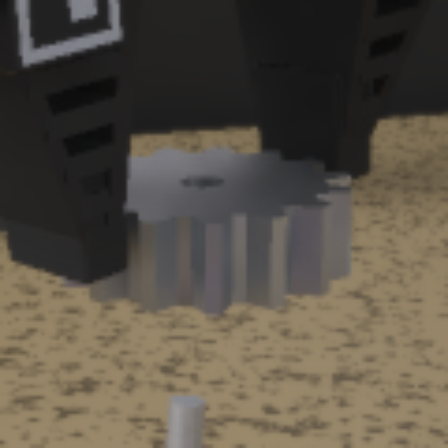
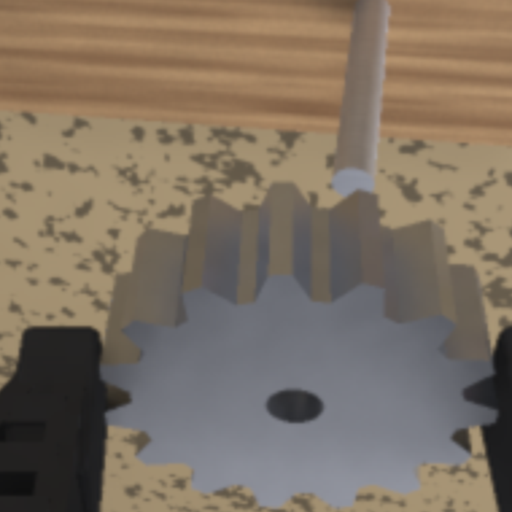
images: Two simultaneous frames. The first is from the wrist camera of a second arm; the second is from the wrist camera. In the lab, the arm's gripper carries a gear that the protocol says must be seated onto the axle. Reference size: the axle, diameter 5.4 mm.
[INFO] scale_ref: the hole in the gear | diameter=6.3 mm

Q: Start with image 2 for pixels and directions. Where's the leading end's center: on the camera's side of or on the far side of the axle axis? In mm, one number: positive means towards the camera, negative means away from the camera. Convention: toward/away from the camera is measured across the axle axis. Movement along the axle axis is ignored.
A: -3.5
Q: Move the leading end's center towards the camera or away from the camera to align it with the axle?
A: Towards
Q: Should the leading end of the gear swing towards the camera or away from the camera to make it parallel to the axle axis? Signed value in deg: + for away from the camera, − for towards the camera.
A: -0.9
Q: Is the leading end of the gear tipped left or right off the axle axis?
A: Left
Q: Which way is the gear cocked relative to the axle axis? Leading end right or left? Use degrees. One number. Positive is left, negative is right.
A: 6.1
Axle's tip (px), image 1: (187, 400)
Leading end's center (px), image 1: (202, 266)
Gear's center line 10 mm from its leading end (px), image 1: (202, 199)
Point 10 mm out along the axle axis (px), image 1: (191, 334)
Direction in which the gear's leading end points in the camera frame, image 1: [0.02, 0.93, 0.37]
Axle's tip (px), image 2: (352, 183)
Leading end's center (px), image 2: (295, 313)
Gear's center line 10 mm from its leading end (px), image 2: (295, 385)
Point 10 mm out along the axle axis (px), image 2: (346, 242)
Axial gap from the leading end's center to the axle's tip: 18.8 mm
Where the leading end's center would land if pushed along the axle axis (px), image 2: (312, 197)
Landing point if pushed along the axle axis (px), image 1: (194, 388)
